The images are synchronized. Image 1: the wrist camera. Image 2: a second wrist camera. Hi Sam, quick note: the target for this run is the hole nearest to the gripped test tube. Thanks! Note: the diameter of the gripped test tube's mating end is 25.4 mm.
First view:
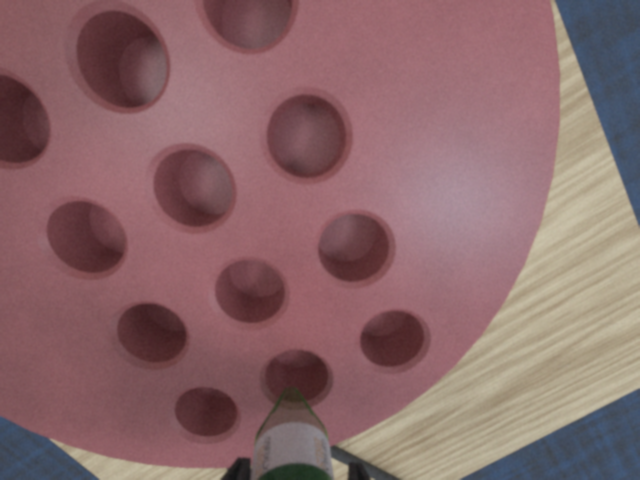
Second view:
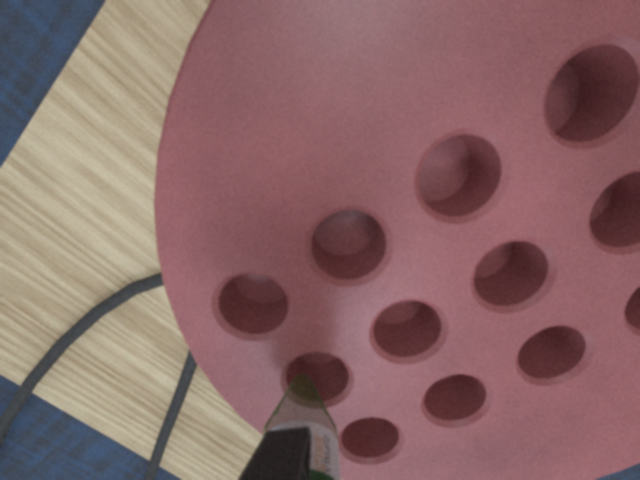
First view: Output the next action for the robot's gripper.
Swing the gripped test tube's back end 4° left, pivoting on its tip. Shift the gripped test tube 2.2 mm right and 5.9 mm towards the camera. Then push it straight in.
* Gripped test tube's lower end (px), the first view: (290, 392)
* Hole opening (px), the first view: (296, 380)
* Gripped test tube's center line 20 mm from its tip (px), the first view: (291, 433)
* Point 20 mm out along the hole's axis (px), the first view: (294, 420)
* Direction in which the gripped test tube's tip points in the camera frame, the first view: [-0.11, -0.27, 0.96]
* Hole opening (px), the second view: (317, 381)
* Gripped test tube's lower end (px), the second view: (302, 379)
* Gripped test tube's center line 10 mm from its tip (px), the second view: (301, 400)
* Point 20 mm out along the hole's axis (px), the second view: (316, 425)
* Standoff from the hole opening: 0.4 mm
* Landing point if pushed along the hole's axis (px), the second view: (302, 378)
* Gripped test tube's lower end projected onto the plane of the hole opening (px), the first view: (290, 391)
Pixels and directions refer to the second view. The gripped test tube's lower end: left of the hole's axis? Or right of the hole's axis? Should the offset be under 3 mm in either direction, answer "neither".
Left
